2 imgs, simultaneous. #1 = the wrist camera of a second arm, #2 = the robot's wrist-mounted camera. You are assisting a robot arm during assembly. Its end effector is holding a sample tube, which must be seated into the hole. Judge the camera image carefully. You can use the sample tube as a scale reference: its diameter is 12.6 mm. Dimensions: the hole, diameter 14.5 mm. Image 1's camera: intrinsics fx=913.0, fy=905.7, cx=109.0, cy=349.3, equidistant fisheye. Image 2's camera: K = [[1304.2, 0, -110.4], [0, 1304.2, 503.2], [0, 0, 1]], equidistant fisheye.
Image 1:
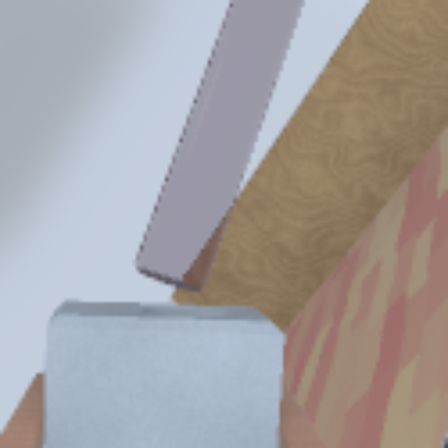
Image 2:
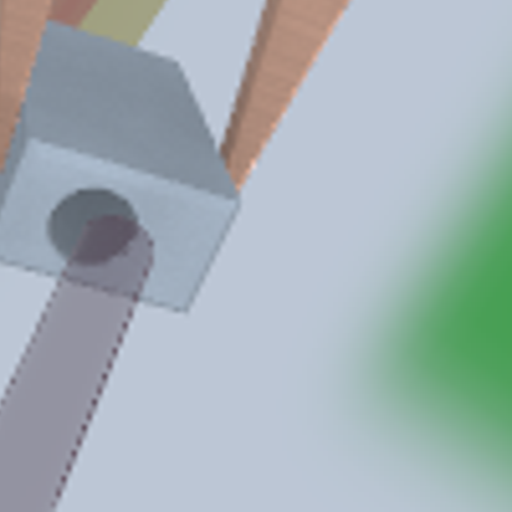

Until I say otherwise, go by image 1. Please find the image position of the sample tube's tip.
(167, 280)
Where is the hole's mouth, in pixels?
(185, 311)
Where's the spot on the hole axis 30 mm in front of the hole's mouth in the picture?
(192, 138)
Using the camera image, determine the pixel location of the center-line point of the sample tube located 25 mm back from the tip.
(215, 148)
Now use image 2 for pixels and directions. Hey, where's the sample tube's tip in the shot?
(118, 244)
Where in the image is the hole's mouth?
(92, 228)
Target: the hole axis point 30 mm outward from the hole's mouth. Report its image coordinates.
(115, 328)
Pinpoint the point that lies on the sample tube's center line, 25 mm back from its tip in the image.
(79, 334)
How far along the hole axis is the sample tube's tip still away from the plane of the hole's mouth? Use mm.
5.4 mm
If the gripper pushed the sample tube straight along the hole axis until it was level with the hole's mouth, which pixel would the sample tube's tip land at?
(114, 228)
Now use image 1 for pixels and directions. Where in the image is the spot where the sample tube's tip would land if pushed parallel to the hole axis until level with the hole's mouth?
(166, 311)
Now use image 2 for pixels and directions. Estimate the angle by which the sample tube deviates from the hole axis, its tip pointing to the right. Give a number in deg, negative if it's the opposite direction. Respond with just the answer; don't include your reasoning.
+21
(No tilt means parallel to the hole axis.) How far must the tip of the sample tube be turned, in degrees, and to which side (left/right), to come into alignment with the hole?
21 degrees, left
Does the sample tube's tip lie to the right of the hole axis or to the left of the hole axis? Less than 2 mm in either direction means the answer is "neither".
right
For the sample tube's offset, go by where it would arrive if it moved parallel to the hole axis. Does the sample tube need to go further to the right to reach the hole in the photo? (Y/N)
N
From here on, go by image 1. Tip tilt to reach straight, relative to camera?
12° away from the camera.
